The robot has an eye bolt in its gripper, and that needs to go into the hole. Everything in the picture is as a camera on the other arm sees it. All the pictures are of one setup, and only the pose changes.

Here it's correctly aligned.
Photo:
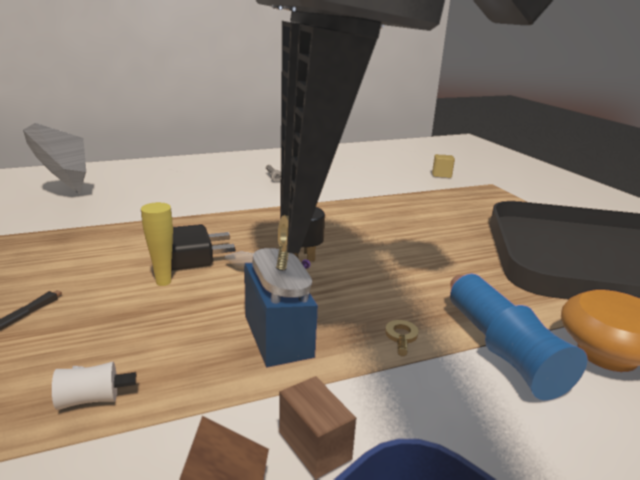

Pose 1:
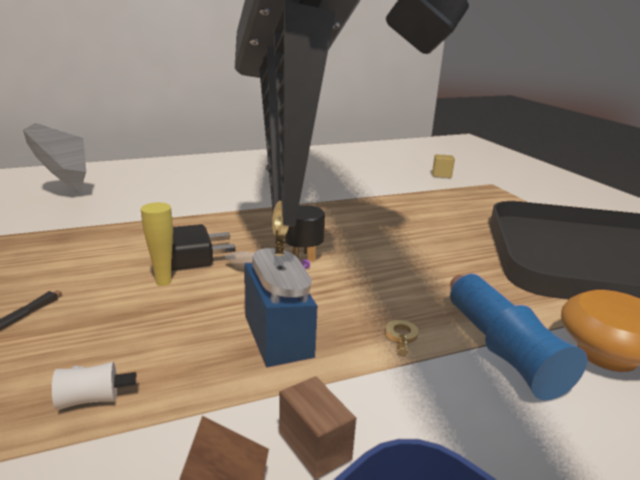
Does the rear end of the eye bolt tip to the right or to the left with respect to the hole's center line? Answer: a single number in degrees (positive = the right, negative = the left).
-6
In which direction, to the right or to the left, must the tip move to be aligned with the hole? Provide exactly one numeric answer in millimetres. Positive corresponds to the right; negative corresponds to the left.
2.1
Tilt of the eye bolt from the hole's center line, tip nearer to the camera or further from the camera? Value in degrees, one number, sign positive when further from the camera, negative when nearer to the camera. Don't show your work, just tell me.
-31
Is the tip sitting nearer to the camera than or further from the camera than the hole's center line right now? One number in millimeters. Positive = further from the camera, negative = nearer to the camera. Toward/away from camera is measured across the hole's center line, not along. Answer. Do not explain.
-0.6
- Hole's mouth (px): [281, 268]
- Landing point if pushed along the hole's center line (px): [277, 268]

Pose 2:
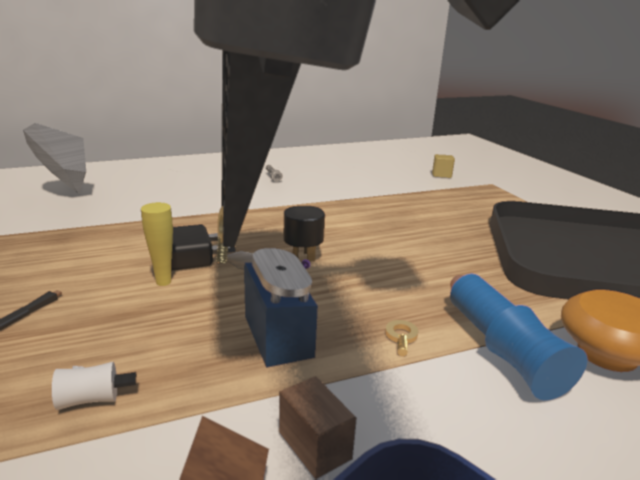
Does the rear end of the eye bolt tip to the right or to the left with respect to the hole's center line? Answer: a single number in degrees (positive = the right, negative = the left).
-2
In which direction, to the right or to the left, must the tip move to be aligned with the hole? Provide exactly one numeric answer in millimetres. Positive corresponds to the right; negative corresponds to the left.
33.0
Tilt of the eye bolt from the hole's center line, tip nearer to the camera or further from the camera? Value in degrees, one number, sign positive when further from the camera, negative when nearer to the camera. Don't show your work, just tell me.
-12
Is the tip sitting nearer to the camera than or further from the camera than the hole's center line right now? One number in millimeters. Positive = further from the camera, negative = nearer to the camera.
-2.6
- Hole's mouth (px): [281, 268]
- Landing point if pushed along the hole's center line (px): [221, 262]

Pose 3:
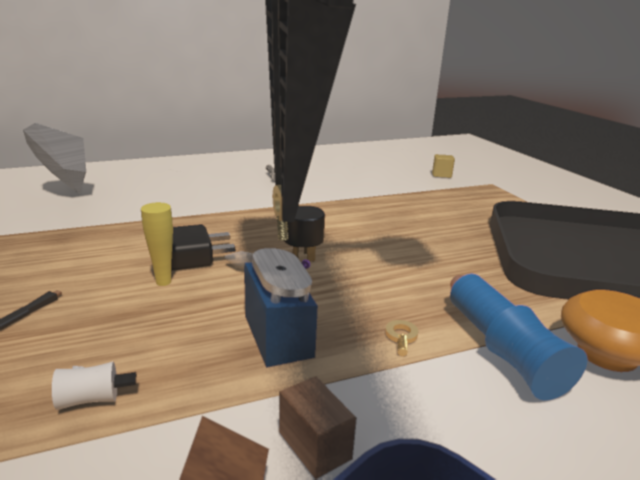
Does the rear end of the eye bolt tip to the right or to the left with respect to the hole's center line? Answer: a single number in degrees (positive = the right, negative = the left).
-13
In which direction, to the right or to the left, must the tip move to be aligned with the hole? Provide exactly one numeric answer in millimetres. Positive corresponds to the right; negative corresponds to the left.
1.5
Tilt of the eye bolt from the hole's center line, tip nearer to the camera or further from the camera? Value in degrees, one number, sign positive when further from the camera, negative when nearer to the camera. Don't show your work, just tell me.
-10
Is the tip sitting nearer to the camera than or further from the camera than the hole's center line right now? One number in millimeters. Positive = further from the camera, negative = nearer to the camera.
6.3
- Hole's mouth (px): [281, 268]
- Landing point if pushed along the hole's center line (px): [279, 262]

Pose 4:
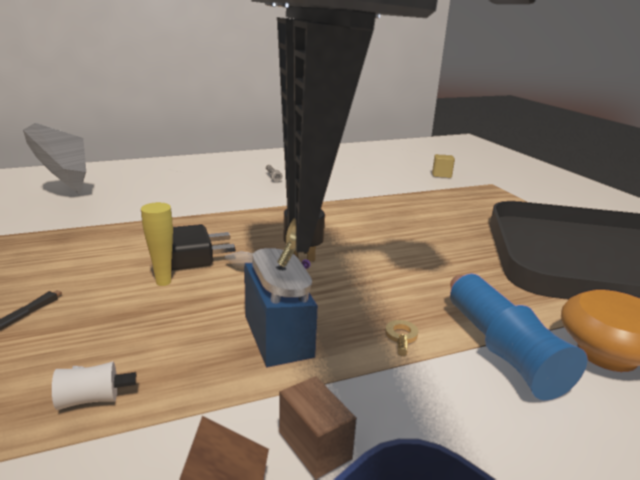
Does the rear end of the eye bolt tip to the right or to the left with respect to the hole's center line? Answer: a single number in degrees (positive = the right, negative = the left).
18
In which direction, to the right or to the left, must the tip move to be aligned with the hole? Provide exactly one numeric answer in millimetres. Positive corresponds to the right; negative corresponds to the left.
0.0
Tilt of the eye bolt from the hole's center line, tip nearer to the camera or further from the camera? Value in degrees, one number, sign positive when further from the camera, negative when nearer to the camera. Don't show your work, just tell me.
-4
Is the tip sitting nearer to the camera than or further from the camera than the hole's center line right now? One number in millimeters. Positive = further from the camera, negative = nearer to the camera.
-3.4
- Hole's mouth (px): [281, 268]
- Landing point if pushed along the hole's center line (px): [280, 270]
